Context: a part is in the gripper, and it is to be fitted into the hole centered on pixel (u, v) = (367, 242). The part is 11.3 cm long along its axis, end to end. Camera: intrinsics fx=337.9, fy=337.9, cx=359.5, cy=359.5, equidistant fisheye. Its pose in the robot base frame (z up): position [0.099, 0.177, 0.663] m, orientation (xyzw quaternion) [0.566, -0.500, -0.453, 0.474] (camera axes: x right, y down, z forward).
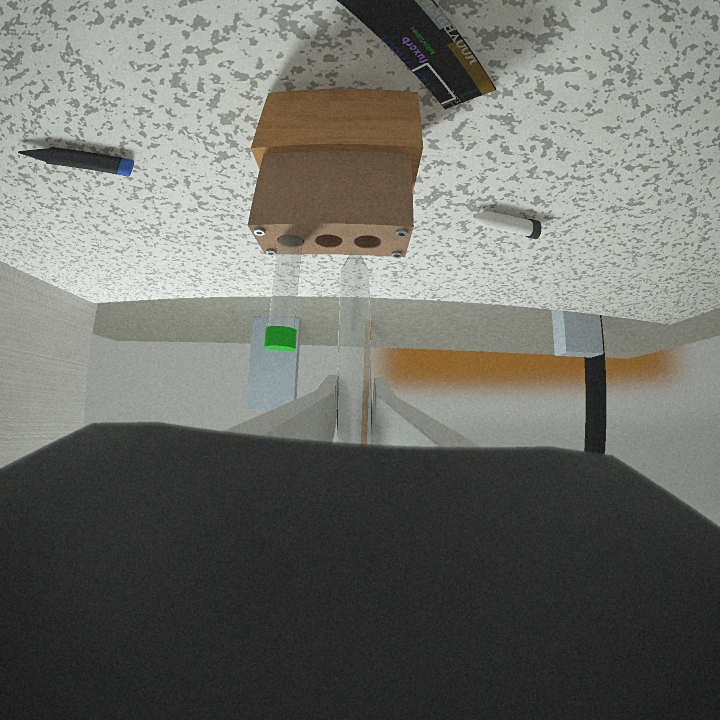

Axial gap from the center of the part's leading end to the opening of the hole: 14.1 mm

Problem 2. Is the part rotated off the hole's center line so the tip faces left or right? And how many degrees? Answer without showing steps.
Left, 2.3 deg

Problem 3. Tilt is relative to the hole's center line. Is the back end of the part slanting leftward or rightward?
It slants rightward.
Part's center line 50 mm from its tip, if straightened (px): [350, 348]

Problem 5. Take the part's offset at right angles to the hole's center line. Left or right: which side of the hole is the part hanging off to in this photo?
left

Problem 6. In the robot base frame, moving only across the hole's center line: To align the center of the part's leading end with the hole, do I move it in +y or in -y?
-y

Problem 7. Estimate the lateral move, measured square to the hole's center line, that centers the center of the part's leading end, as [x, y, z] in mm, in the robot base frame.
[-14.6, -7.8, 0.0]
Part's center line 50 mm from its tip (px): [354, 341]

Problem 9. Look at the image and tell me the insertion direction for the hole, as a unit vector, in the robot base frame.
[0.00, 0.00, -1.00]
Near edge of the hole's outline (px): [368, 235]

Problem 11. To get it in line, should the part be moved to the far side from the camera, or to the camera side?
To the far side from the camera, 15.2 mm.

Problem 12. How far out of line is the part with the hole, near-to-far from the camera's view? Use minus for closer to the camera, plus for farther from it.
-15.2 mm
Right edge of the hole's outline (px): [381, 243]
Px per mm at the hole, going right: 1.8
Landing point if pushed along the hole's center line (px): [356, 228]

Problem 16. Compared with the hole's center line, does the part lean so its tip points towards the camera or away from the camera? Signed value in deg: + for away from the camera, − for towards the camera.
+13.1

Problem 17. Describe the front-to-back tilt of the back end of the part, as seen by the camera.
Leaning toward the camera
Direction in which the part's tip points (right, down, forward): [0.00, -0.93, 0.36]
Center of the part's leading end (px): [354, 252]
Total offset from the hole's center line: 16.6 mm
